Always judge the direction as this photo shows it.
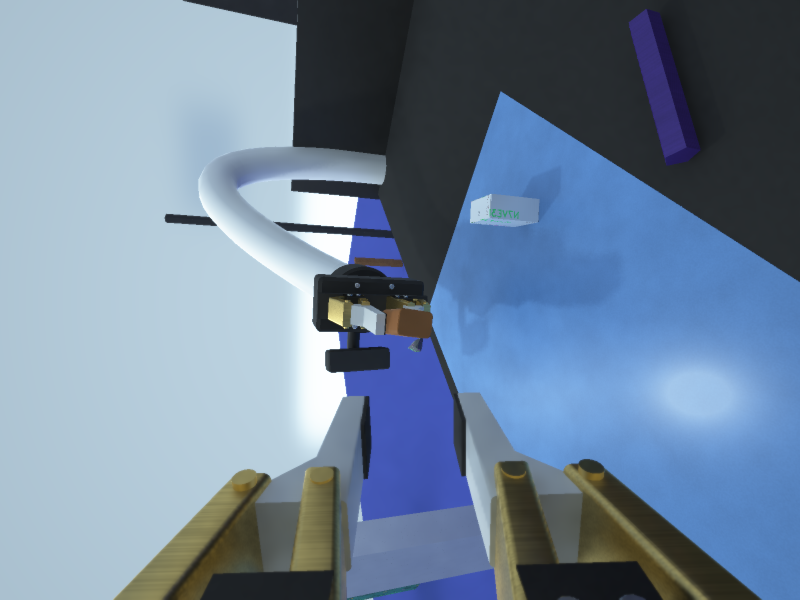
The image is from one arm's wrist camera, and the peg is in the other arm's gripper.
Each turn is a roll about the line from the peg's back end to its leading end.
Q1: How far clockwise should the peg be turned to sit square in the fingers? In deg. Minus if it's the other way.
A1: -7.2
